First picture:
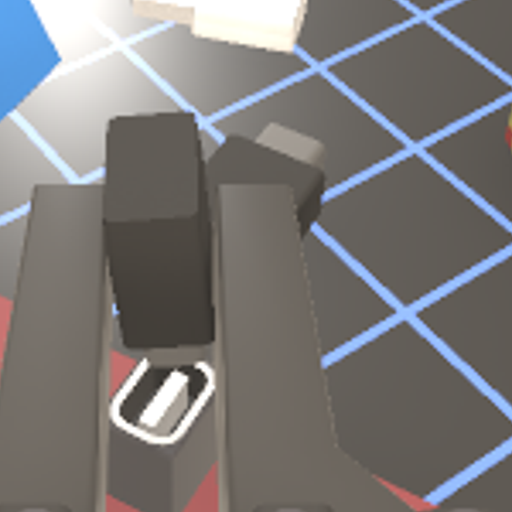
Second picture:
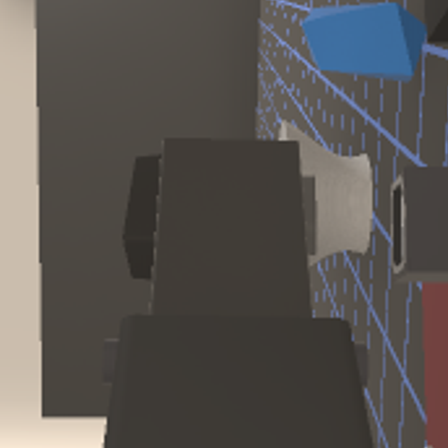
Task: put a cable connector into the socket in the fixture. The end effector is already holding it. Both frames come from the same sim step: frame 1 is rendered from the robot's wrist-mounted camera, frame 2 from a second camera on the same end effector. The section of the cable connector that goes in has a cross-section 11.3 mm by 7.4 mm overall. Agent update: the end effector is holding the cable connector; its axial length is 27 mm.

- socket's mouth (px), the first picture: [163, 395]
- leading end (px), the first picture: [175, 331]
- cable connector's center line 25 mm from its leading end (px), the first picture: [153, 180]
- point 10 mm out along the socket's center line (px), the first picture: [163, 347]
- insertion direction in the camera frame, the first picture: [0.00, 0.69, 0.73]
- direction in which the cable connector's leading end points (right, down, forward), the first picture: [0.10, 0.72, 0.69]
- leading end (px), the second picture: [315, 214]
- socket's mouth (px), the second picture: [397, 225]
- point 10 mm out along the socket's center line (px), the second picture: [331, 224]
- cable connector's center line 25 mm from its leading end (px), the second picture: [150, 216]
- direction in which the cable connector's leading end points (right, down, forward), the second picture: [1.00, -0.01, -0.09]
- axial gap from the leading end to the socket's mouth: 12.4 mm
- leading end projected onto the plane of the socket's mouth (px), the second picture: [398, 216]
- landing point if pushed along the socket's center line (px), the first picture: [174, 391]

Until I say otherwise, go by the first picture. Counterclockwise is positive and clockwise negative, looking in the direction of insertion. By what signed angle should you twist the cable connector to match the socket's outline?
-31°

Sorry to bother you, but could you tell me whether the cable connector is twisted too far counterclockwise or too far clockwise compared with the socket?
Counterclockwise

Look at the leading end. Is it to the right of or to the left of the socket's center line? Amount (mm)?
right, 1.4 mm

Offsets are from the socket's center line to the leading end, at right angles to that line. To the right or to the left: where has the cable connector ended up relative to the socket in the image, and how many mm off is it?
To the right, 1.4 mm

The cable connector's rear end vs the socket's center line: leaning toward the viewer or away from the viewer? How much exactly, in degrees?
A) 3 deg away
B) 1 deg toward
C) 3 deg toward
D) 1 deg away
A

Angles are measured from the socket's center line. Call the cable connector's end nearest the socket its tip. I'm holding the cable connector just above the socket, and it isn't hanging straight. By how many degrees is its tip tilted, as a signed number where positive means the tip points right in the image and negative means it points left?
6°

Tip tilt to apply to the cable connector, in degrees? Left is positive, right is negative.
+6°

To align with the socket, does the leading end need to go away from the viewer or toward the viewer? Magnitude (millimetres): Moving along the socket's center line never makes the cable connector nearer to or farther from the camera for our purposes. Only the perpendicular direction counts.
toward, 0.6 mm

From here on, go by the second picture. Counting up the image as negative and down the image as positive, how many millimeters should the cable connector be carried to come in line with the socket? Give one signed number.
+1.4 mm
